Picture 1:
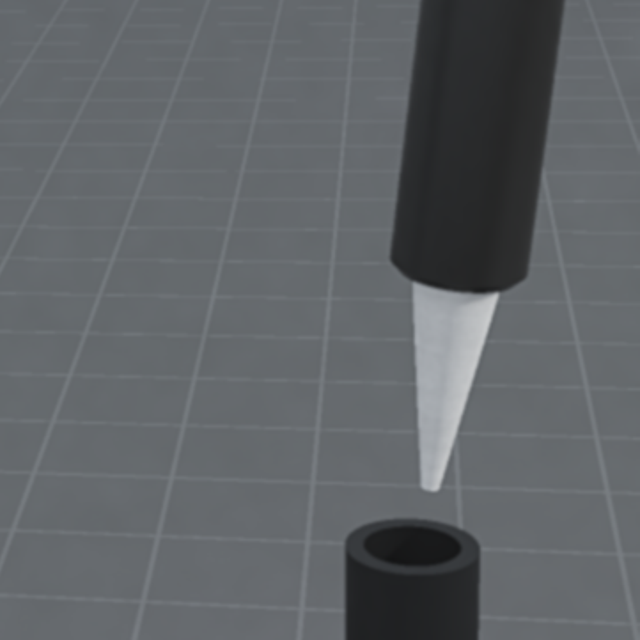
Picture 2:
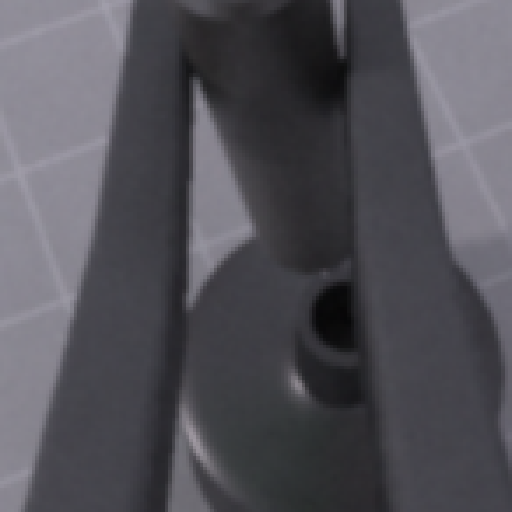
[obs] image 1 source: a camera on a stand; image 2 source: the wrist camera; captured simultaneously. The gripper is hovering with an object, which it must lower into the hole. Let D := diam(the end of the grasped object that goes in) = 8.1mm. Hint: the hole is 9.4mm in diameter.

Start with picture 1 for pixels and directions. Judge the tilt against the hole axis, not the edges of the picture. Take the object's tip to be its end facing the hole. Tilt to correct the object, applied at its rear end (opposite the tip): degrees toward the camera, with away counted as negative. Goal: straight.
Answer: 2°
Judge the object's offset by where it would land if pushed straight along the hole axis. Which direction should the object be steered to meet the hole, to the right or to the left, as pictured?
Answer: It should be steered to the left.
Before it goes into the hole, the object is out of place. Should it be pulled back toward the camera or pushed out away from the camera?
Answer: Pushed out
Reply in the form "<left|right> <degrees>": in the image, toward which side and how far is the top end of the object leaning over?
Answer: right 6
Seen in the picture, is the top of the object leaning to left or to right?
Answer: right
